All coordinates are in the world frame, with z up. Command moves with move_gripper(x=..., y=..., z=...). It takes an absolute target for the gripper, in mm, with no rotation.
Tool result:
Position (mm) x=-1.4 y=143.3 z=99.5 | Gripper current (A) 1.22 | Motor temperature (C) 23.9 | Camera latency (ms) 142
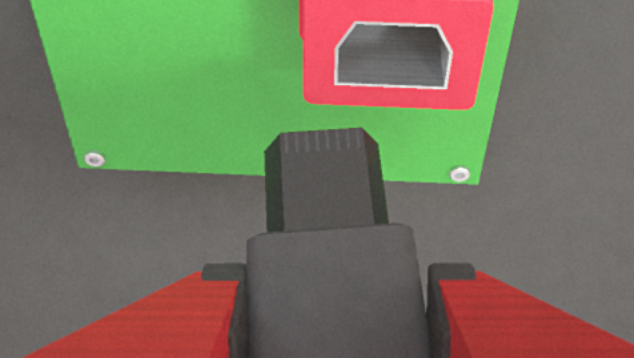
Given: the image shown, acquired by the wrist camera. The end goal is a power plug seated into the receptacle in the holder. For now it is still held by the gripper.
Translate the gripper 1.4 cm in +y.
move_gripper(x=-1.4, y=157.3, z=99.5)
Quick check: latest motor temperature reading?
23.9 C
